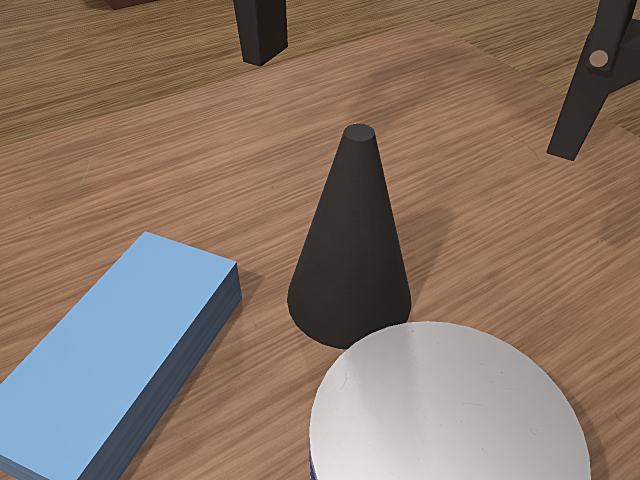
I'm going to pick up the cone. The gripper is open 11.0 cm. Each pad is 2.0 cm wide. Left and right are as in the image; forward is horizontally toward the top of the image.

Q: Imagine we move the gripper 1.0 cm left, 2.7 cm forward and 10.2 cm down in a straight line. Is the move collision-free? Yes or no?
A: No
